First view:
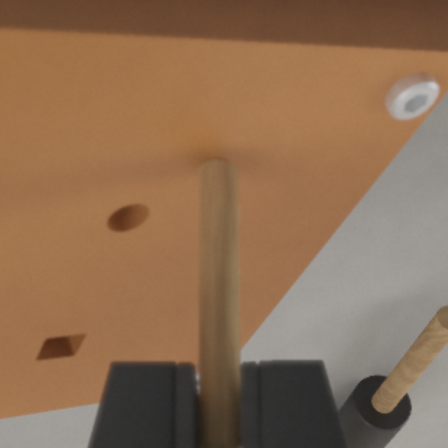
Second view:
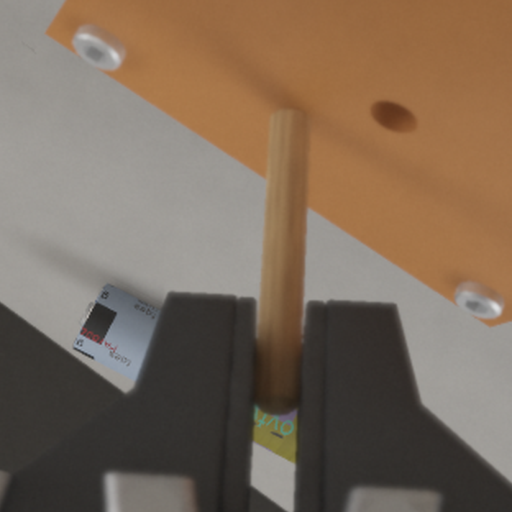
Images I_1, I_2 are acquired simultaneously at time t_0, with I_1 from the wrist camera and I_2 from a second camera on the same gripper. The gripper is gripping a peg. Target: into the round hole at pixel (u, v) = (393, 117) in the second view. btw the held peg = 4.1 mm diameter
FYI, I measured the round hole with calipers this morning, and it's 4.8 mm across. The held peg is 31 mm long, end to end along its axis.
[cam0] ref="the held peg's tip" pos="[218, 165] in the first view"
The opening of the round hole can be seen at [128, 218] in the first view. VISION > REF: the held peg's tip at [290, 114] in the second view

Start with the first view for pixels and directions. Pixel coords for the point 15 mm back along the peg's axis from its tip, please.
[219, 298]
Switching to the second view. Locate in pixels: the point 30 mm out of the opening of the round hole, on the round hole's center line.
[266, 391]
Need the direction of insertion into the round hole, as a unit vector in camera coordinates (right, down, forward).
[0.41, -0.82, 0.40]
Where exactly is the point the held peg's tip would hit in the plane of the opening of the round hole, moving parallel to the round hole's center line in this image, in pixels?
[293, 109]
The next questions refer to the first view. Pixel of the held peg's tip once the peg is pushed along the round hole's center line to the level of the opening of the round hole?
[216, 159]
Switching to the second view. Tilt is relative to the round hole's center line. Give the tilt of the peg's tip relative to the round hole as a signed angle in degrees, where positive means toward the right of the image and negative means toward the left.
-20°
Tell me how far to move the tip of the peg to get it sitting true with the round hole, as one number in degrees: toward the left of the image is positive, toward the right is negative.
-20°
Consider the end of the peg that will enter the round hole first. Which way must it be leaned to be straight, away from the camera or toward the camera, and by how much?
Toward the camera, 5°
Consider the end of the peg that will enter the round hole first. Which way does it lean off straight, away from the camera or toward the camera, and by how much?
Away from the camera, 5°
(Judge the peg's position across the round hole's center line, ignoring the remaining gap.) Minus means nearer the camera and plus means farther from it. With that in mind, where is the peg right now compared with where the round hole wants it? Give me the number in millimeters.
+6.9 mm
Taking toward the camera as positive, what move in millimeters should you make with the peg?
6.9 mm
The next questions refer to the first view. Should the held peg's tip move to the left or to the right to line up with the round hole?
left
